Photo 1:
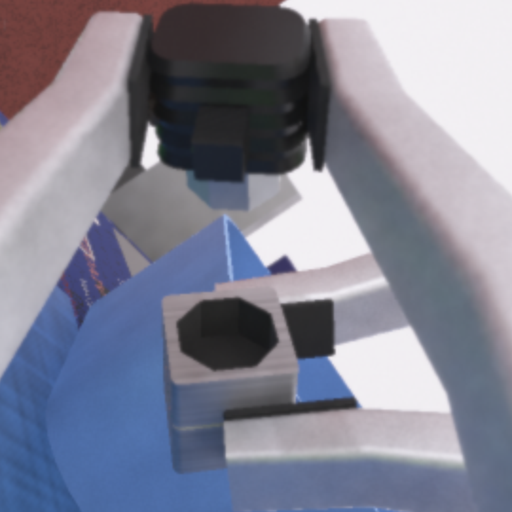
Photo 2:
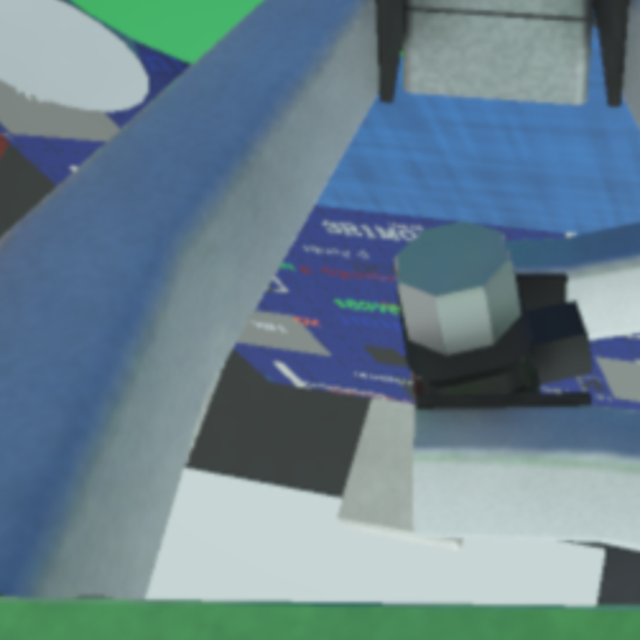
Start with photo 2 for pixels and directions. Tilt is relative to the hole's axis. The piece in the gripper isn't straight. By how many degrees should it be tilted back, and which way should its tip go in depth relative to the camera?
4°, tip away from the camera
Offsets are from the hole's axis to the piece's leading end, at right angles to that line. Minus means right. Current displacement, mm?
6 mm
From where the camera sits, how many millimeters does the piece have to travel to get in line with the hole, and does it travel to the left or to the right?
6 mm, to the right
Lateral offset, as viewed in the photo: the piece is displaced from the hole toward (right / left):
Left
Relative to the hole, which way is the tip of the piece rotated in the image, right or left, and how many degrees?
Left, 9 degrees
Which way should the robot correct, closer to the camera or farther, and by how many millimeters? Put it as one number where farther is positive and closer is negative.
+1 mm
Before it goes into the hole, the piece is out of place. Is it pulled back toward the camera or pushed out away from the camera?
Pulled back
